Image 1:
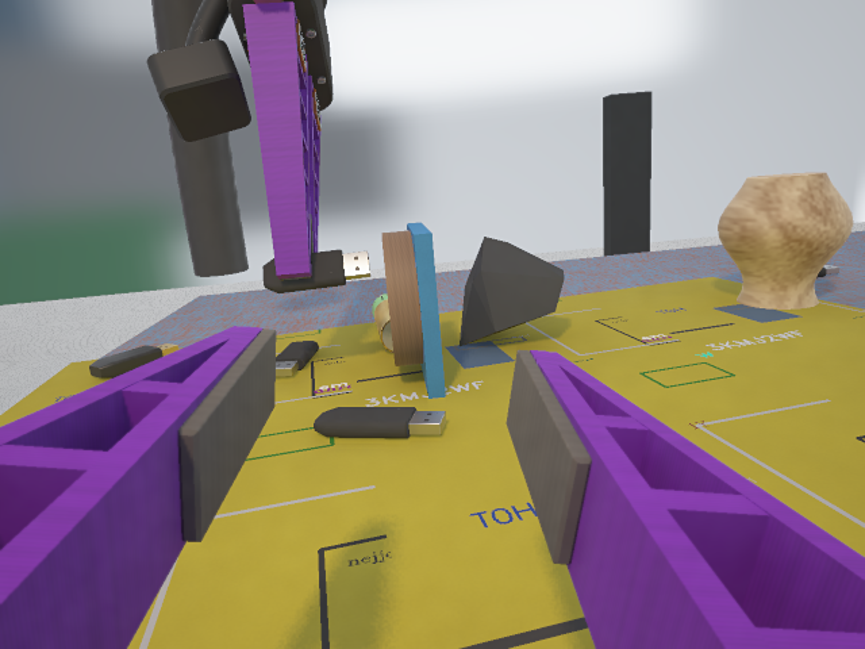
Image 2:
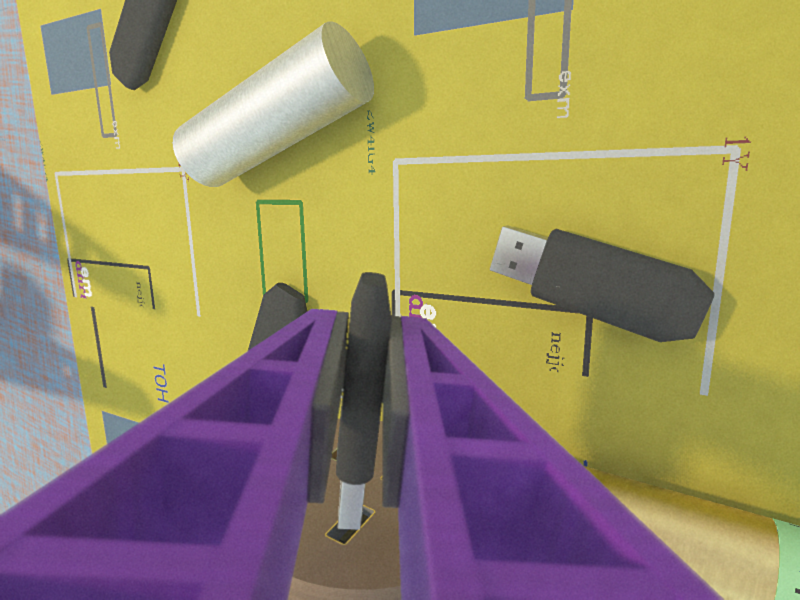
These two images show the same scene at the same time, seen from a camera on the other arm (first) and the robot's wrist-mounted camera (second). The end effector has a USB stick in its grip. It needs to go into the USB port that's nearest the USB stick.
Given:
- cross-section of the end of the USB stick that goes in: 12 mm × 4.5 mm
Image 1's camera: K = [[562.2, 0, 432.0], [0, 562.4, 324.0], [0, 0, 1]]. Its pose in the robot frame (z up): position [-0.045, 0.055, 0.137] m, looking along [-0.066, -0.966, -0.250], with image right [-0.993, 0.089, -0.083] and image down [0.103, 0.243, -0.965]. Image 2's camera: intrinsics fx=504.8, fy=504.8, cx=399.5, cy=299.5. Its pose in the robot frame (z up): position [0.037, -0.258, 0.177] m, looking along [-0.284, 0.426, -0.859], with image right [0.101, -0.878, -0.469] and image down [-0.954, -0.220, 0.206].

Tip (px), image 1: (369, 263)
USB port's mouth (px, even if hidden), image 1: (385, 272)
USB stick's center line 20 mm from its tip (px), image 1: (327, 269)
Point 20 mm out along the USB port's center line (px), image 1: (343, 276)
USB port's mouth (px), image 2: (351, 522)
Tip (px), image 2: (349, 509)
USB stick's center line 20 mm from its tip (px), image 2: (358, 423)
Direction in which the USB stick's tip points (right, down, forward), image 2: [-0.12, 0.96, 0.26]
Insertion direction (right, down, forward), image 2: [-0.10, 0.95, 0.28]
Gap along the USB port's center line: 7.4 mm
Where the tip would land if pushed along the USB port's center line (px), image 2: (346, 538)
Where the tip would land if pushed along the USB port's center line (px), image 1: (384, 262)
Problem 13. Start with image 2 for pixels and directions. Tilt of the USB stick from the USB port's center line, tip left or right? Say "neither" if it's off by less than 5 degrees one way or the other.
neither
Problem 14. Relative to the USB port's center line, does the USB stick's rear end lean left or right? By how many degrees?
Right, 1 degree
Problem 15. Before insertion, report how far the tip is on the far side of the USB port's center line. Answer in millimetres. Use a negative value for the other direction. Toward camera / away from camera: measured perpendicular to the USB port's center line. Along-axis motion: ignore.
-4.8
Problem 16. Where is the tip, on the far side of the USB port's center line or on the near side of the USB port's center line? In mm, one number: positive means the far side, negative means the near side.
-4.8
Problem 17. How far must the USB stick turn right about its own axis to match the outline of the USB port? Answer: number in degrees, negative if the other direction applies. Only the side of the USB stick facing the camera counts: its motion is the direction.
-33
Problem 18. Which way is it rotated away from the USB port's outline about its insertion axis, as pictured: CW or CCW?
CCW
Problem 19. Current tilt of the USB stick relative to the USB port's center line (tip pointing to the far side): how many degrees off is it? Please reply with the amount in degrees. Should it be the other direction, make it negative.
-1
